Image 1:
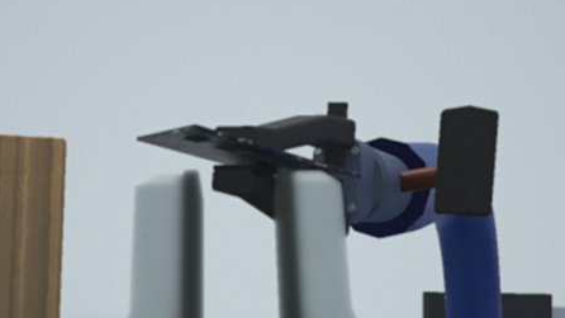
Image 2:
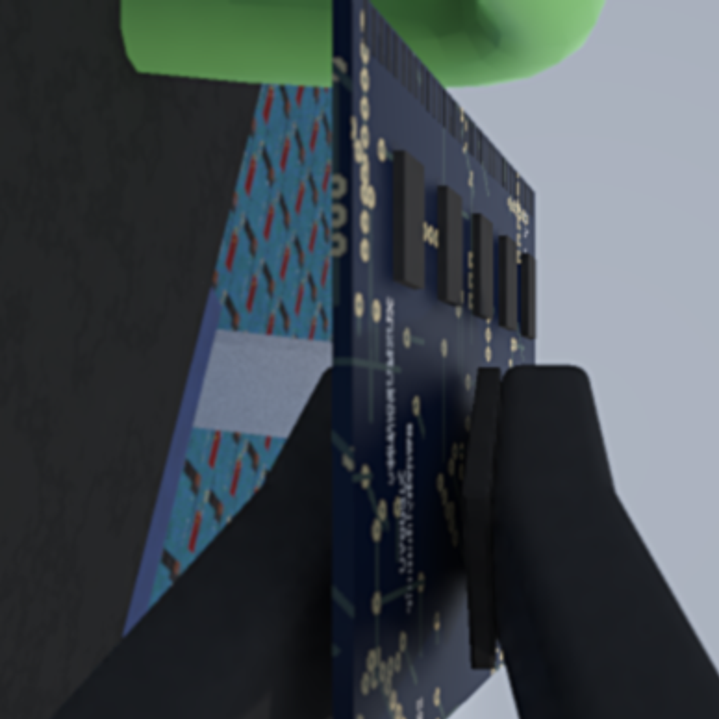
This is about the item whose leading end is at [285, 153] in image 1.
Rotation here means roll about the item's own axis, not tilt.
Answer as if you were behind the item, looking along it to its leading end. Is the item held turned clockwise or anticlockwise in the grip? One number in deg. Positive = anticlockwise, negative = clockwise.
9
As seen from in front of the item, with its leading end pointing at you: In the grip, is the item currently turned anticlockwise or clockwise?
Clockwise
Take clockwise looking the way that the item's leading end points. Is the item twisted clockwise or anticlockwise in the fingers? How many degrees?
9° anticlockwise
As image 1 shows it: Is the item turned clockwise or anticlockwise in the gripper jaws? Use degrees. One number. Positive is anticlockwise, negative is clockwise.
-9
